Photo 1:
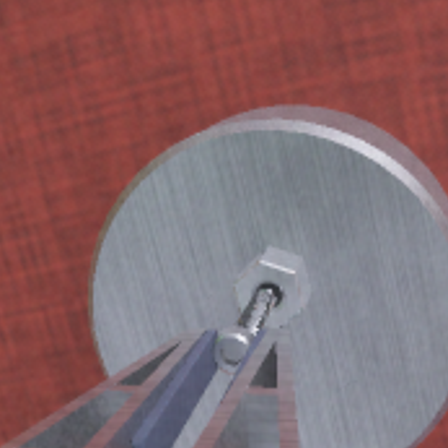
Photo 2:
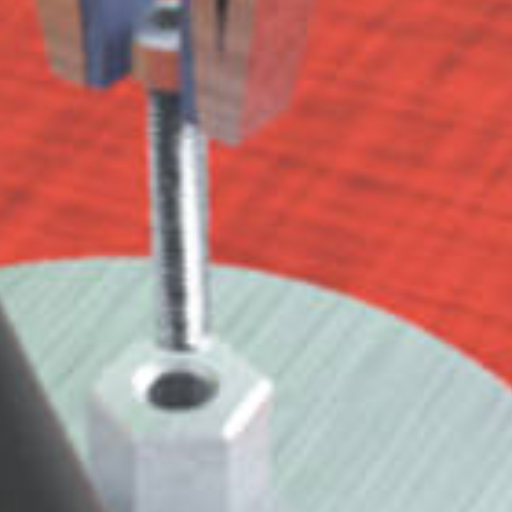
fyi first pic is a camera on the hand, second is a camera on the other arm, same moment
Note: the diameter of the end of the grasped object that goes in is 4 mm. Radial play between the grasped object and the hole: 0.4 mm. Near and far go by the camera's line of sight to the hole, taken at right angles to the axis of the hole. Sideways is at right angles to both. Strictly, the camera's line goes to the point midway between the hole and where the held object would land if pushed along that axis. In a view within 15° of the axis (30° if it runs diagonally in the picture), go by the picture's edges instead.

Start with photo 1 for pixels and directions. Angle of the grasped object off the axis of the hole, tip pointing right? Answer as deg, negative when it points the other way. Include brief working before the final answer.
Tip at [264, 299]
20 mm back along its center line: [240, 340]
If it were straight, that would be at [241, 339]
The difference has a component of 0.3 px left
At about 6.8 px/mm, that's 0.3 / 6.8 = 0.0 mm
Its back end leans asin(0.0 / 20) = 0° that way
Answer: 0
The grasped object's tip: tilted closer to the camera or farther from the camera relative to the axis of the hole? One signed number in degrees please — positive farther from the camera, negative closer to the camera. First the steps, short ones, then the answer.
Tip at [264, 299]
20 mm back along its center line: [240, 340]
If it were straight, that would be at [241, 339]
The difference has a component of 1.1 px farther from the camera
At about 6.27 px/mm, that's 1.1 / 6.27 = 0.2 mm
Its back end leans asin(0.2 / 20) = 1° that way, so its tip points closer to the camera
Answer: -1
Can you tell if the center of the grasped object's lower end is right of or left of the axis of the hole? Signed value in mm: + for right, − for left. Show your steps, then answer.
Tip at [264, 299], hole at [268, 296]
Gap along the axis ≈ 3.6 mm
Pushed straight in, it lands at [268, 293]
Its miss has a component of 2.0 px left
Scale that way ≈ 5.83 px/mm
Offset = 2.0 / 5.83 = 0.3 mm
Answer: -0.3
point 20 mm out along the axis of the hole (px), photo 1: [246, 335]
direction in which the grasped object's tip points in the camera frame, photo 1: [0.09, -0.31, 0.95]
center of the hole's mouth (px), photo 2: [177, 384]
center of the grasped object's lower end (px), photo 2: [182, 340]
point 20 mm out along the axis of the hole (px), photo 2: [174, 148]
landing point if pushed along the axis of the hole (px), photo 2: [183, 380]
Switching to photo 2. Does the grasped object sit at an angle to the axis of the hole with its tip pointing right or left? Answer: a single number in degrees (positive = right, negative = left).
1
